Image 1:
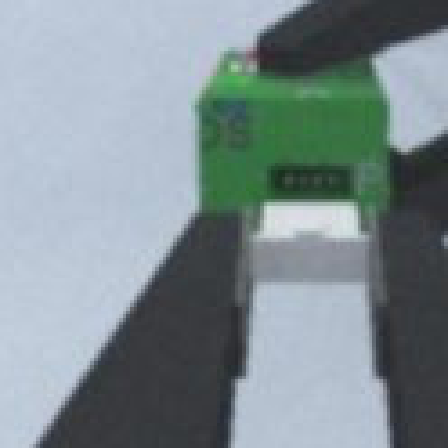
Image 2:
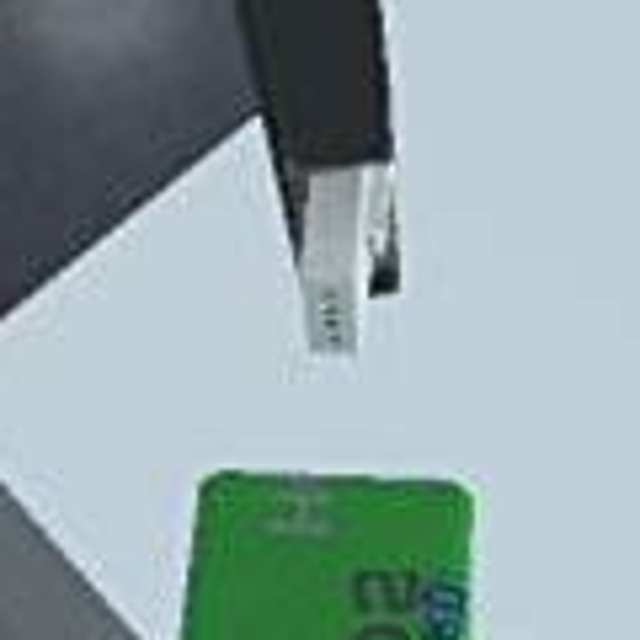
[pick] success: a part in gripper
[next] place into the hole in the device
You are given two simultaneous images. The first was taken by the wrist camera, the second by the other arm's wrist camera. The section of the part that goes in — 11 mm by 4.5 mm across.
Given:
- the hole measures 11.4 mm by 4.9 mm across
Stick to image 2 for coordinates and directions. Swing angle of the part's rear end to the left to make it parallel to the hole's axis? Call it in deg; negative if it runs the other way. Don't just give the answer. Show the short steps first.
Leading end at (331, 317)
10 mm back along its center line: (341, 219)
If it were straight, that would be at (341, 219)
The difference has a component of 0.0 px to the left
At about 11.89 px/mm, that's 0.0 / 11.89 = 0.0 mm
Its rear end leans asin(0.0 / 10) = 0° that way
=> 0
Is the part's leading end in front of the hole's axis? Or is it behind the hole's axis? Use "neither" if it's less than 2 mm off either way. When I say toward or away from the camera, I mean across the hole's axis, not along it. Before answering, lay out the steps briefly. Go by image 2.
Image 2: leading end at (331, 317), hole at (309, 538)
Image 1: leading end at (310, 221), hole at (310, 182)
Let g be the gap along the axis, d the offset away from image 2's camera, and s the offset to the right in image 2
s ≈ 0.0 mm
In image 2 it looks 18.1 mm out along the axis: 0.89 g - 0.47 d = 18.1
In image 1 it looks 0.0 mm across the axis (right is positive): -0.99 d - 0.12 s = 0.0
Solving: g = 20.3 mm, d = 0.0 mm
=> neither
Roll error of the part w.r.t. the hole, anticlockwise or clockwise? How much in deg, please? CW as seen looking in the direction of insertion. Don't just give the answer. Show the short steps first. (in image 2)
Across its leading end, its midline runs from (304, 316) to (358, 318)
Matched to the hole, that would run from (304, 316) to (358, 318)
So it's rolled about 0°
=> 0°
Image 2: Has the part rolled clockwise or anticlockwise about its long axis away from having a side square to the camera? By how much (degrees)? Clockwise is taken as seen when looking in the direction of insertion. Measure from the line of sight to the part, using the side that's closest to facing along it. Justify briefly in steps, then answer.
Across its leading end, its midline runs from (304, 316) to (358, 318)
Square to the camera, that would run from (304, 314) to (358, 320)
So it's rolled about 7° clockwise
=> 7° clockwise
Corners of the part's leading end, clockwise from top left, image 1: (264, 203), (355, 203), (355, 239), (264, 239)
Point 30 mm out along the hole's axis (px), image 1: (310, 243)
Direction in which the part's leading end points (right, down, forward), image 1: [0.01, -0.24, 0.97]
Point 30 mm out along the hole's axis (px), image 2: (341, 223)
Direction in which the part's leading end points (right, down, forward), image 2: [-0.09, 0.91, -0.41]
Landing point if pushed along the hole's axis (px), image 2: (309, 538)
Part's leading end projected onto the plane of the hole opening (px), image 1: (310, 182)
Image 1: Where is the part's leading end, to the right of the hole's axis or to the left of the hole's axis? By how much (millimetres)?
0.0 mm
